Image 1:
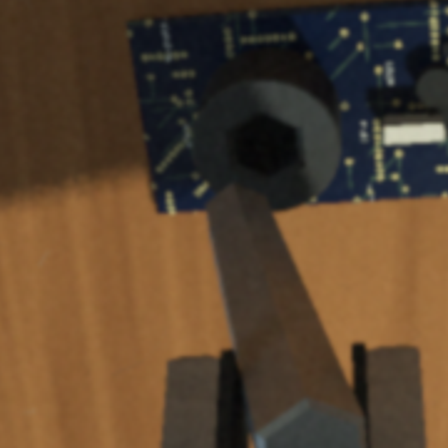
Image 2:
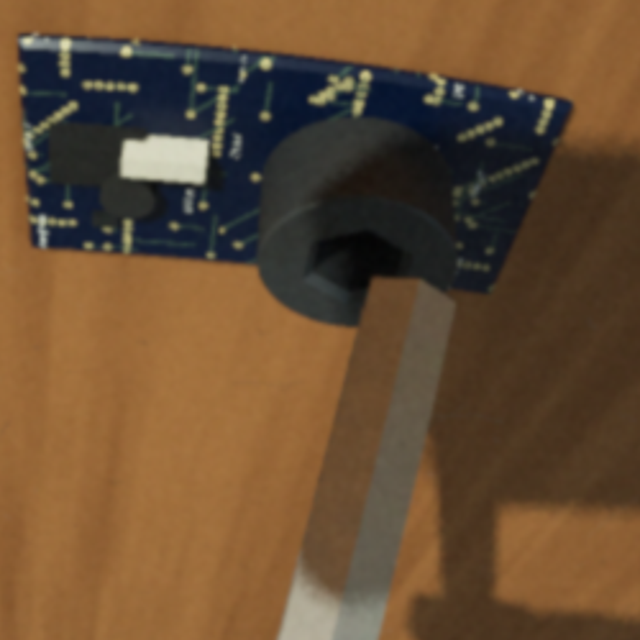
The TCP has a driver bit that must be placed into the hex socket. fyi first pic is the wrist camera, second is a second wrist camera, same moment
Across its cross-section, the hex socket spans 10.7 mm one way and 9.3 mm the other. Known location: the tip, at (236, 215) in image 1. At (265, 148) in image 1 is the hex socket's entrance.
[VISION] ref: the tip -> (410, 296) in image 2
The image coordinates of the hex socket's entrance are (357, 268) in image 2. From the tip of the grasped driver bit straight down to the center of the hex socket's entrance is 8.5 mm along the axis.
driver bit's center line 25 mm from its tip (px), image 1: (253, 267)
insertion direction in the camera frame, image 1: [0.03, -0.47, 0.88]
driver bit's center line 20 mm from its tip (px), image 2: (367, 475)
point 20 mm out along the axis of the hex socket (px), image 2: (358, 417)
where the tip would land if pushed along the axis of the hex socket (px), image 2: (408, 235)
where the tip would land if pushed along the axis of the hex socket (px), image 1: (241, 187)

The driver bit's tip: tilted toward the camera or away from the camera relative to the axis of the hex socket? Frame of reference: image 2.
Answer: toward

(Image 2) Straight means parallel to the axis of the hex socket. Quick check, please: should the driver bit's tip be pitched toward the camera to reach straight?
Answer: No

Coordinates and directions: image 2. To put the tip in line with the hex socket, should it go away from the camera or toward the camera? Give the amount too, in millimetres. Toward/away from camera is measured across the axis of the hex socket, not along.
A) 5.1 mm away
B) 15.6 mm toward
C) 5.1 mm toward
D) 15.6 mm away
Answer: A

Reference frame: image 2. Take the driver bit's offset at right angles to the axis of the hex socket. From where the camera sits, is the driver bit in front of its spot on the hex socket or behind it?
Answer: in front

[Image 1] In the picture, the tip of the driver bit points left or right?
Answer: left

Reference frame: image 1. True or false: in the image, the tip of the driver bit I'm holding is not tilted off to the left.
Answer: False
